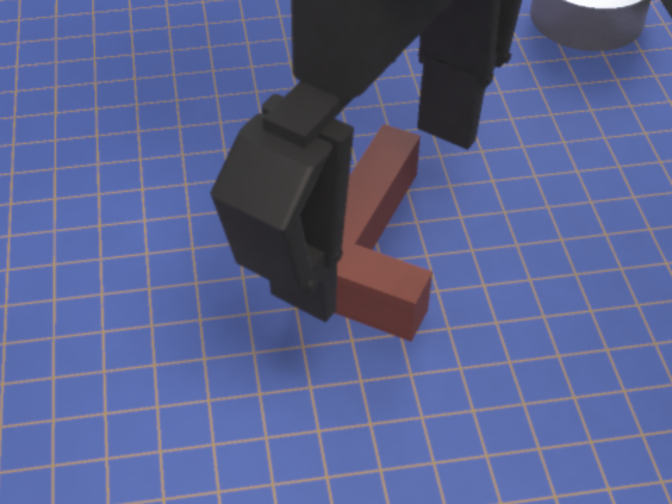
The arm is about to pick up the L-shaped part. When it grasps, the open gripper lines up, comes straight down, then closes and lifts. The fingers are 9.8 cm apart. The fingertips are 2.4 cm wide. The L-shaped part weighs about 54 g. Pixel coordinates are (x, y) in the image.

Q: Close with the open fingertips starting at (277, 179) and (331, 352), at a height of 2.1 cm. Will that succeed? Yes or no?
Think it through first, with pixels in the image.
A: Way in: clear.
The fingers overlap it by 0.5 cm from their tips.
They meet a corner or a slope.
That's too steep for friction to hold.
Answer: No
